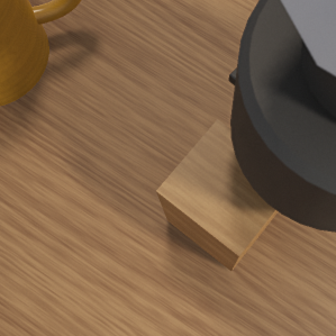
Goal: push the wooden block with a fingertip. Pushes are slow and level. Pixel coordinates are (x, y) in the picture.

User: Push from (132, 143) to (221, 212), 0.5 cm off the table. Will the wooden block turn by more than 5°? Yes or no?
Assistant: No

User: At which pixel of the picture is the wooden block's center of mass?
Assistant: (225, 202)

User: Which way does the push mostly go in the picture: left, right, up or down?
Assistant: right
